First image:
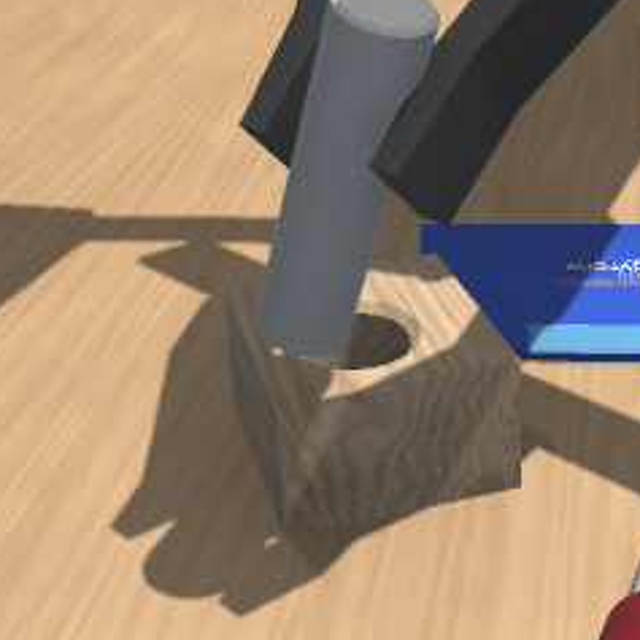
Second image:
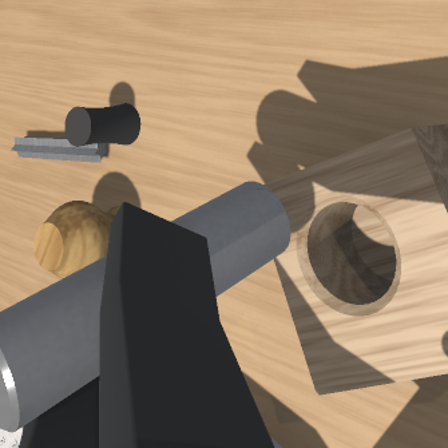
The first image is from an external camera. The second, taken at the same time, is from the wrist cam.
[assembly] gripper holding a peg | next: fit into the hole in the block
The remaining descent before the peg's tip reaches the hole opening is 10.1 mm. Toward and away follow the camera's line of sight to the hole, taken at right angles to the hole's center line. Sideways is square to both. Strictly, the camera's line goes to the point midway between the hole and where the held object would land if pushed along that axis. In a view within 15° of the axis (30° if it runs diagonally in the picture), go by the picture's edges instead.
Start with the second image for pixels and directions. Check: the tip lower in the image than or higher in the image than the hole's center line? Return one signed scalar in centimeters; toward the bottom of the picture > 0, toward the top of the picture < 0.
-1.3

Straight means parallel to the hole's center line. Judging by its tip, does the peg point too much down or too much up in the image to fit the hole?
up

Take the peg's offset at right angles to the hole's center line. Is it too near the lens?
No

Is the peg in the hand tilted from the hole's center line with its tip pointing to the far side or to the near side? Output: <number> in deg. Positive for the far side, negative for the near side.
-16.1

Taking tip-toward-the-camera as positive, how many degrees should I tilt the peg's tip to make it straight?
-16.1 degrees
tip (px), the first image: (301, 326)
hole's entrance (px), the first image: (354, 333)
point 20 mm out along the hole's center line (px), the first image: (349, 238)
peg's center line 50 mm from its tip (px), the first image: (362, 95)
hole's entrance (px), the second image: (345, 254)
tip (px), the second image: (264, 216)
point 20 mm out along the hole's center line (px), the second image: (301, 272)
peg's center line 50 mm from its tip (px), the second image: (77, 327)
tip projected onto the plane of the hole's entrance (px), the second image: (286, 210)
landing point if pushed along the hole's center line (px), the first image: (304, 375)
